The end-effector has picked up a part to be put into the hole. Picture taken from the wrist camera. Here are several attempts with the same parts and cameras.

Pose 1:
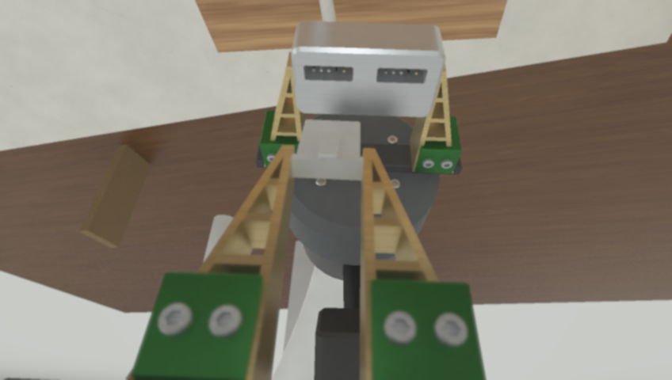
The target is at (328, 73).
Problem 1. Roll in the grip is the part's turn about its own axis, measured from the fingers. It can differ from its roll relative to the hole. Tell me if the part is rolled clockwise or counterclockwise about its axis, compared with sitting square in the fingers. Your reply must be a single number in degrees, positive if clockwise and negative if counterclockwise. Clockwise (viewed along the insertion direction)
0.1
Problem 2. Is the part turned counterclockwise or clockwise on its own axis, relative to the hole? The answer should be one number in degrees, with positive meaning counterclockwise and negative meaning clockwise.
-0.2
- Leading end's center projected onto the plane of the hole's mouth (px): (336, 74)
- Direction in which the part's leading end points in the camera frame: [0.04, -0.58, 0.81]

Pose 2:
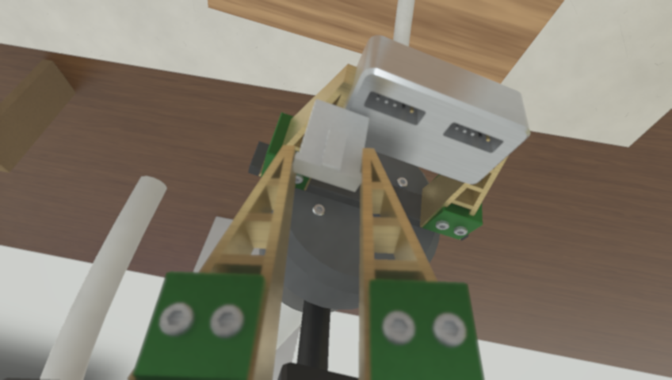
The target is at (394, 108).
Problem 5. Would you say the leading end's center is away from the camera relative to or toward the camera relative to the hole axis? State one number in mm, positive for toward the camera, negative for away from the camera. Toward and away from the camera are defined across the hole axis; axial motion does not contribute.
-4.4
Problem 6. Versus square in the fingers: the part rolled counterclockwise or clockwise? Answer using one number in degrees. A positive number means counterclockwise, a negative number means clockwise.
-17.4
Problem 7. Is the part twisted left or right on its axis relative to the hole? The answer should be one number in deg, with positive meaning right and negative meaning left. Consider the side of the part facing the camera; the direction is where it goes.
-0.1
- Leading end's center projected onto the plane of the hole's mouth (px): (340, 113)
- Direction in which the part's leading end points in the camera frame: [0.16, -0.80, 0.57]

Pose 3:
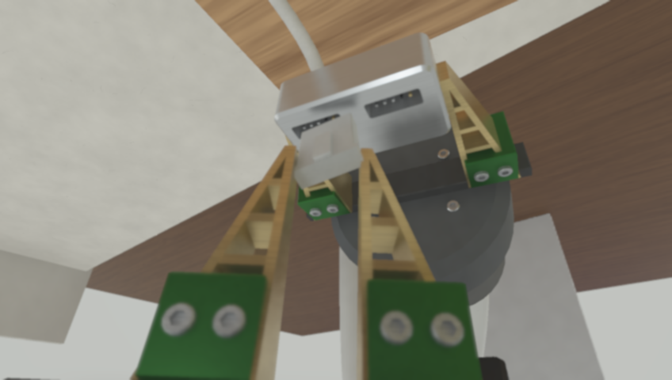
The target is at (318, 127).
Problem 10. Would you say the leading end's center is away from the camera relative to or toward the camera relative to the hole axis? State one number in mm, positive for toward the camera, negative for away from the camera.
4.4
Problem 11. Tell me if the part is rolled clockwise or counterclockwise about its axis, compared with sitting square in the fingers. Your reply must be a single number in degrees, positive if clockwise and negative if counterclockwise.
-25.2
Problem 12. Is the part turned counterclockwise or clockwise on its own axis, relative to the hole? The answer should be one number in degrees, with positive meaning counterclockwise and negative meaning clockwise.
-0.1
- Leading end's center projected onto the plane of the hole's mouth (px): (330, 117)
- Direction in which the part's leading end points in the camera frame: [-0.02, -0.56, 0.83]

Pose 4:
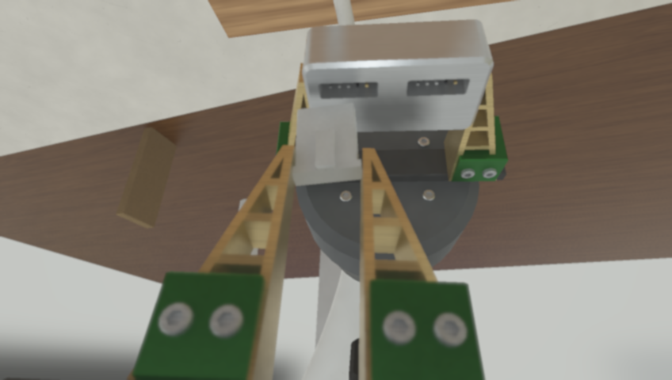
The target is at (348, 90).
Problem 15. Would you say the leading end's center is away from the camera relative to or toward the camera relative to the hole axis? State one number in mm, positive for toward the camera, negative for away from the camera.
-4.1
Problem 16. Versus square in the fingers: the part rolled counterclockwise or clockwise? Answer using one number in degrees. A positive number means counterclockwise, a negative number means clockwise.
8.4
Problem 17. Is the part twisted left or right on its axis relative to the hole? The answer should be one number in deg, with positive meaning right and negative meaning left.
-3.5
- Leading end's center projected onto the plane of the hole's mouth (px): (327, 100)
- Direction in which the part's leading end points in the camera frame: [-0.03, -0.83, 0.55]

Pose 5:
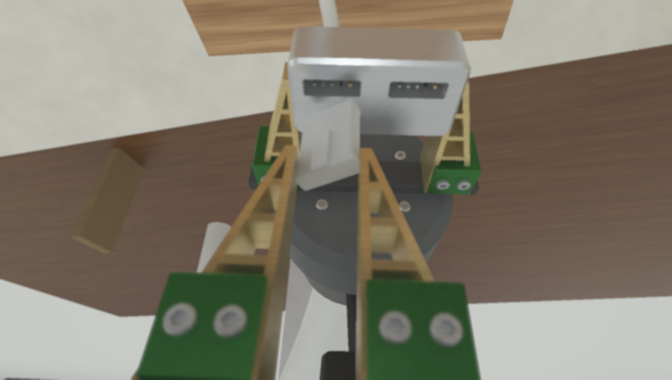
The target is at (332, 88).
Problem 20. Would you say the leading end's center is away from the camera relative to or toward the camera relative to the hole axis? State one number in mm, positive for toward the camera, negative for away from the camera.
-4.4
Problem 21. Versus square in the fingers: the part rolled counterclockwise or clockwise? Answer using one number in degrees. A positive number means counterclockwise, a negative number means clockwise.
31.3
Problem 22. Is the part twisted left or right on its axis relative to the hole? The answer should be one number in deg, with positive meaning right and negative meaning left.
-31.3
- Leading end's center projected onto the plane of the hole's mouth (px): (332, 100)
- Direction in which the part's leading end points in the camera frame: [0.03, -0.80, 0.60]

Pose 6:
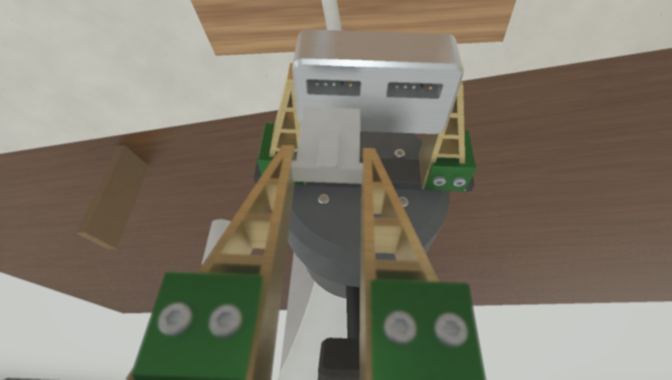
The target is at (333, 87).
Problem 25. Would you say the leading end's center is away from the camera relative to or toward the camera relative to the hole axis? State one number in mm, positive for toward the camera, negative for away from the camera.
0.0
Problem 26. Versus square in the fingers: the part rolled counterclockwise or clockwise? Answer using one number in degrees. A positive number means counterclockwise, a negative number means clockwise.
0.0
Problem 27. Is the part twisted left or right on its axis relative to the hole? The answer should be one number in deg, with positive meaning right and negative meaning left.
0.0
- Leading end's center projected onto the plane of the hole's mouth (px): (333, 87)
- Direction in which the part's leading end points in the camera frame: [0.03, -0.80, 0.60]

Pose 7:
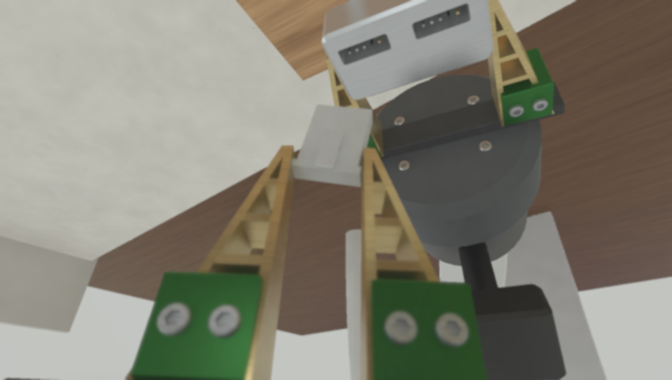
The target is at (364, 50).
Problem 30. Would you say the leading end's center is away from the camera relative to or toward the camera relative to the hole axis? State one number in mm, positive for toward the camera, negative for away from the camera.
-2.2
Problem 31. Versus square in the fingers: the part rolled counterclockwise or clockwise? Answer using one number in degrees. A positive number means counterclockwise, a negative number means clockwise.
5.9
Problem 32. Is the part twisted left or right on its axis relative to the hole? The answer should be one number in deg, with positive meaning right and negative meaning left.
19.0
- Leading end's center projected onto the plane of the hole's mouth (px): (347, 56)
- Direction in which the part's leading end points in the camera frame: [0.22, -0.82, 0.54]

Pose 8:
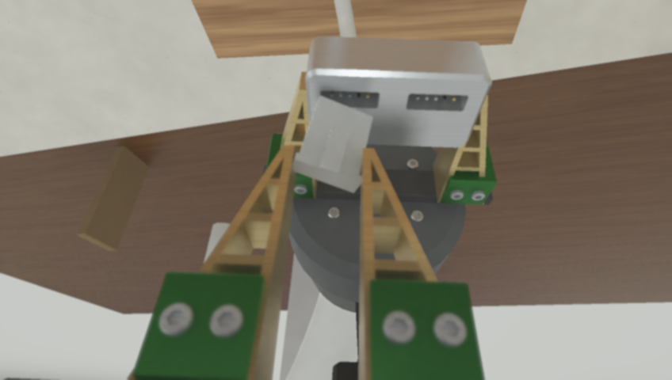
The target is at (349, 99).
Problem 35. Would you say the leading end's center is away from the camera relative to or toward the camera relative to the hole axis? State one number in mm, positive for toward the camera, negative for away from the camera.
-1.7
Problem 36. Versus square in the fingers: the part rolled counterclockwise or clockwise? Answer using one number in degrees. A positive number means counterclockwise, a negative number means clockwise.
-17.4
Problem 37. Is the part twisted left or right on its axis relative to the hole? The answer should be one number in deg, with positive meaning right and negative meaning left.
18.0
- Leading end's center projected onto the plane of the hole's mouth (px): (344, 104)
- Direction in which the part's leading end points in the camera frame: [0.22, -0.84, 0.50]
